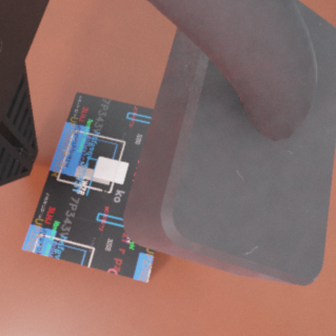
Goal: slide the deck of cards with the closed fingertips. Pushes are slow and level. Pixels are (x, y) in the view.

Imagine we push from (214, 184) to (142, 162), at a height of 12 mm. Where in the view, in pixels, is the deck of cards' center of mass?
(111, 183)

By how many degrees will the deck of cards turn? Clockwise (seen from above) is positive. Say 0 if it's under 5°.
-9
